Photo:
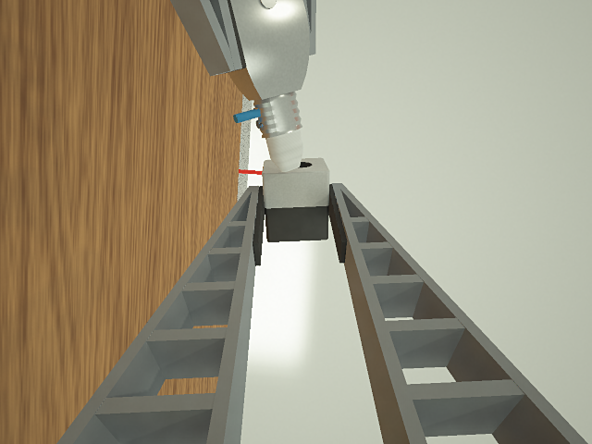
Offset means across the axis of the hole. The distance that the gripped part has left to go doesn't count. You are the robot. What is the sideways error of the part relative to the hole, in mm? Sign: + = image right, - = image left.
-1.8 mm
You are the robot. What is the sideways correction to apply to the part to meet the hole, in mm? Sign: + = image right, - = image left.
+1.8 mm
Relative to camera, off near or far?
Near
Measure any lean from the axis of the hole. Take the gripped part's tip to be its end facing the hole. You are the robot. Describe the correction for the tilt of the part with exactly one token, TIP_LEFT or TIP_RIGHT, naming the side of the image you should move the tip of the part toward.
TIP_LEFT
